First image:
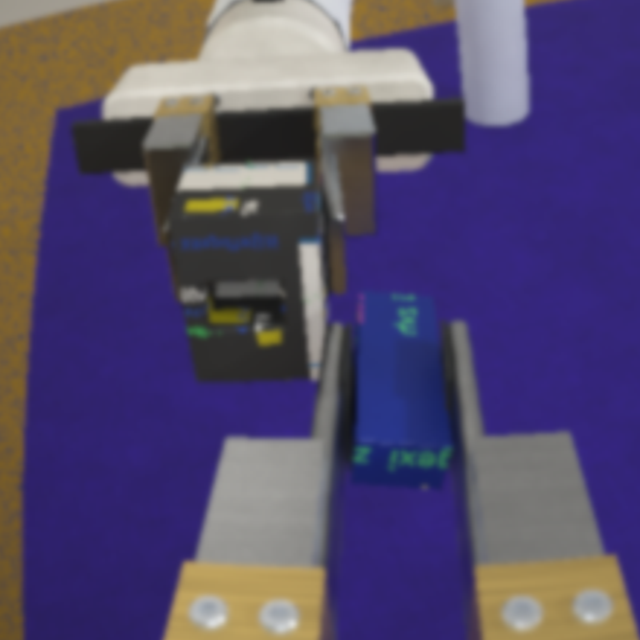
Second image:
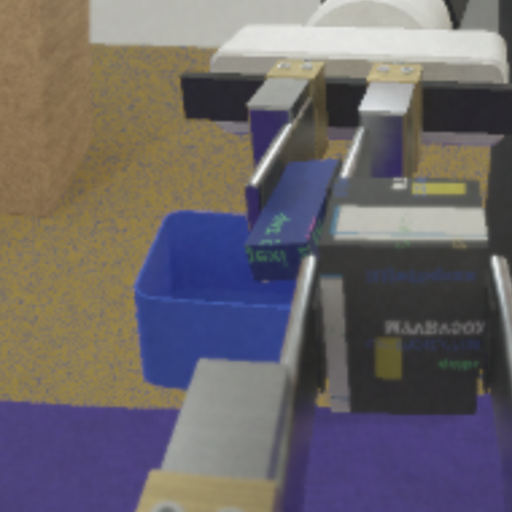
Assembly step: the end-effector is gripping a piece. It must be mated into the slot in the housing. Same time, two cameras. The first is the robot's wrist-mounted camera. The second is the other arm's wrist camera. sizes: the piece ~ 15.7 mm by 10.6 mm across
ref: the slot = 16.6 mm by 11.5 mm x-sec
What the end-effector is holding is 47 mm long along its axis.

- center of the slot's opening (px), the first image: (243, 306)
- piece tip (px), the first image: (393, 313)
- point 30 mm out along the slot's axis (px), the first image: (231, 394)
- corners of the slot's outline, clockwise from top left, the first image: (202, 285), (278, 282), (283, 326), (209, 329)
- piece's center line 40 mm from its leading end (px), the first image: (399, 440)
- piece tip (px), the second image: (279, 262)
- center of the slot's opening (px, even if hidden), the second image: (415, 263)
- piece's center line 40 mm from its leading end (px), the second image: (313, 186)
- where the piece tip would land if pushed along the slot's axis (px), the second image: (277, 267)
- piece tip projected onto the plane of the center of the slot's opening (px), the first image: (392, 308)

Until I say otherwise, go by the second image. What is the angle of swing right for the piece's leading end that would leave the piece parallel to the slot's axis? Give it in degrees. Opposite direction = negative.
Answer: 4

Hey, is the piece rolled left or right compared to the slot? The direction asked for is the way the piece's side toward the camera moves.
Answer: left

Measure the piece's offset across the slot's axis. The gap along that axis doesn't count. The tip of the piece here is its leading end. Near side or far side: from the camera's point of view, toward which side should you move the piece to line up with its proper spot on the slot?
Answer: Near side

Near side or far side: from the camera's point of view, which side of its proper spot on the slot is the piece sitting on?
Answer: Far side
